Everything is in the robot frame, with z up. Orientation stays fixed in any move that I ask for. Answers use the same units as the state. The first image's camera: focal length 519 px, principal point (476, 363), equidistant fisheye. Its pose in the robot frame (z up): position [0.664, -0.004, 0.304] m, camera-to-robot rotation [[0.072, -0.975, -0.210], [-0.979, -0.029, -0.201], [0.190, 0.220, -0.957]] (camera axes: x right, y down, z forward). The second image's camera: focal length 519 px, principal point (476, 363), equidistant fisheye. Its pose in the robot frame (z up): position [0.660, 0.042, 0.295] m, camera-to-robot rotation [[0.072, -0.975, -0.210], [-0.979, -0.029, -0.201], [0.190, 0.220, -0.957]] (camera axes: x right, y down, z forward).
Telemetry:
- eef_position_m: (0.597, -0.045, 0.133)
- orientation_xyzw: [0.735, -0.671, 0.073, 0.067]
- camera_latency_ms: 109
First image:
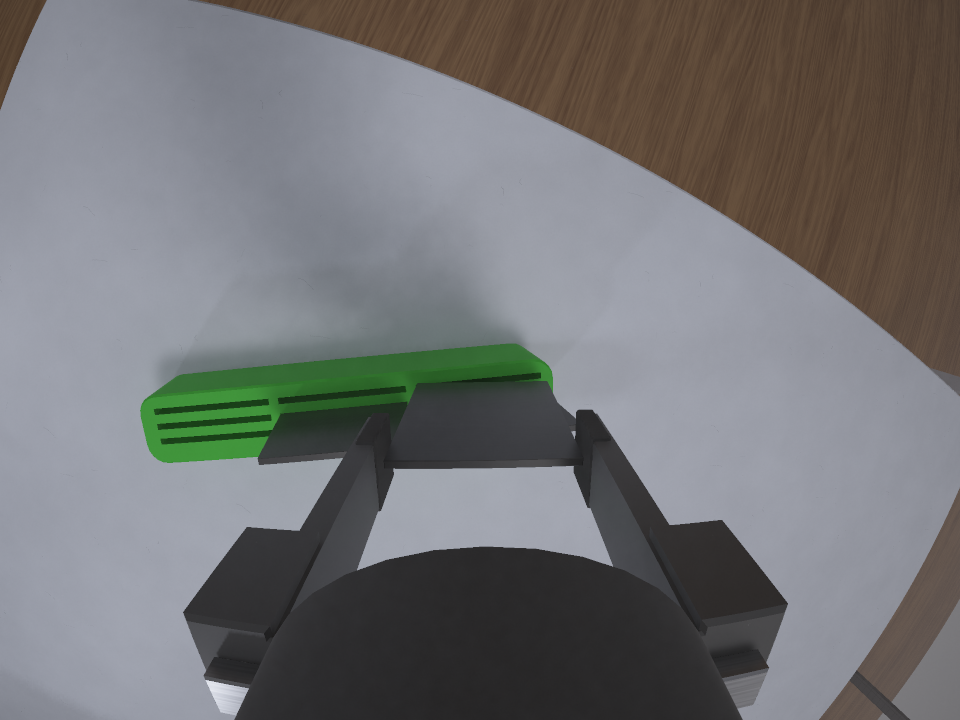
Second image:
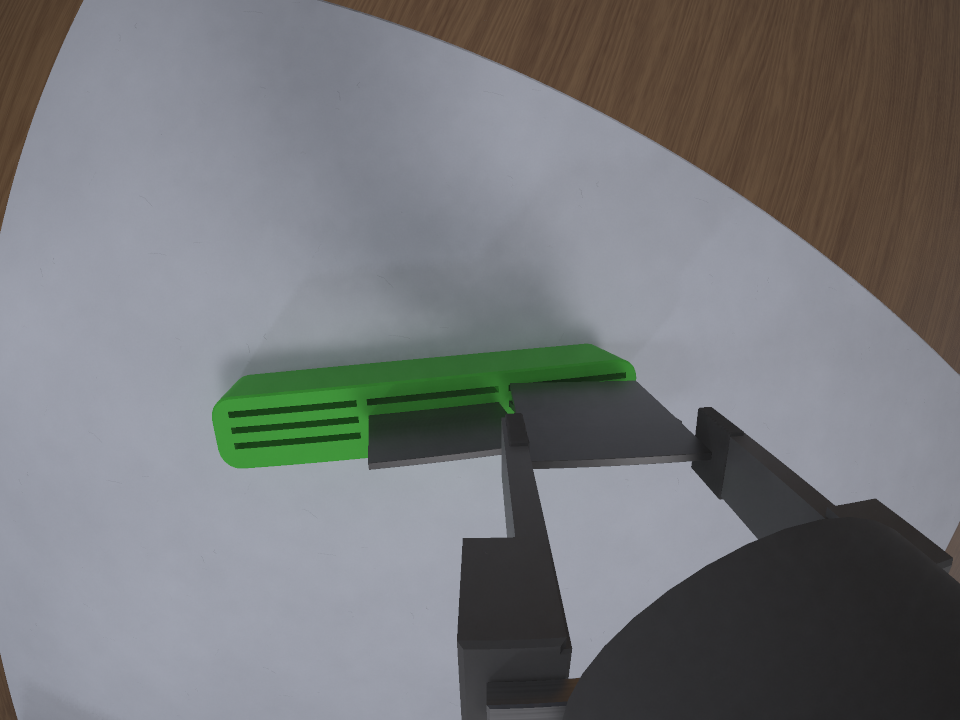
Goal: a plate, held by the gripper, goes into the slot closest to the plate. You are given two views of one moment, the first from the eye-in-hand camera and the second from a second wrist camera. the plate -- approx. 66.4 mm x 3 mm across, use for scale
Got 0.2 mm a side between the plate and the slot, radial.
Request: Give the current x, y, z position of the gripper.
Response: (0.597, -0.045, 0.133)
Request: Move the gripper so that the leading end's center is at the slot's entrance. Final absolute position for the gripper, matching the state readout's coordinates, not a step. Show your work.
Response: Now at (0.597, -0.045, 0.133)
Move by (0.000, 0.000, -0.007)
x: 0.597 + 0.000 = 0.597
y: -0.045 + 0.000 = -0.045
z: 0.133 - 0.007 = 0.126
=> (0.597, -0.045, 0.126)
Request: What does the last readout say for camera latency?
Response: 109 ms
